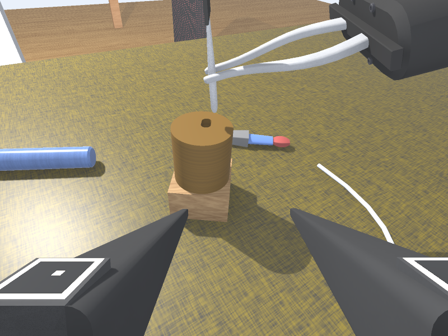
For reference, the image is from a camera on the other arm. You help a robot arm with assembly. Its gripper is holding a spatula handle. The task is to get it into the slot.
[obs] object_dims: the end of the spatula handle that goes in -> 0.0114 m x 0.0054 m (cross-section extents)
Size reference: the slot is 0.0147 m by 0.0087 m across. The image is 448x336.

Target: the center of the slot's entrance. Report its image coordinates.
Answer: (206,122)
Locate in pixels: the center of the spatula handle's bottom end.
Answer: (214,110)
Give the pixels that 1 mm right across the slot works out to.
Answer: 1.1
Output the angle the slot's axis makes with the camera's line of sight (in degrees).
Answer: 58°
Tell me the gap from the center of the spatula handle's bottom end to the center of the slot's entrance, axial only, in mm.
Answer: 12.8 mm
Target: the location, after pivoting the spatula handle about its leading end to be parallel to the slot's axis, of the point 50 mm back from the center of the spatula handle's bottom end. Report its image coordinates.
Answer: (216,49)
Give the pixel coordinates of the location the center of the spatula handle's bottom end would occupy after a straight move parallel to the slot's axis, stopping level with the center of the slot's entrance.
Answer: (214,123)
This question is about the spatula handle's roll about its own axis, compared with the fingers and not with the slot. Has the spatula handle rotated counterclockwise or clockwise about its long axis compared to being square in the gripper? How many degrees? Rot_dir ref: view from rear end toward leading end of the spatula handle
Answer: Hard to tell from this view: somewhere between 10° clockwise and 24° counterclockwise. A closer look or another angle would help.
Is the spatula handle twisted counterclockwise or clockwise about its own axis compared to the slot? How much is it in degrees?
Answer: Unclear from this view: probably between 21° clockwise and 13° counterclockwise. I'd look again from closer, or from another side.
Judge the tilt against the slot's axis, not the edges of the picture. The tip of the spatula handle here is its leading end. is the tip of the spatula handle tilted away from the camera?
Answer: yes
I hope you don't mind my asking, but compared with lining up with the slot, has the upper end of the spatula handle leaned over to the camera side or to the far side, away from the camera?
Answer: Camera side
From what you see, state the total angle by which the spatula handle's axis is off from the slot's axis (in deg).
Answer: 6°
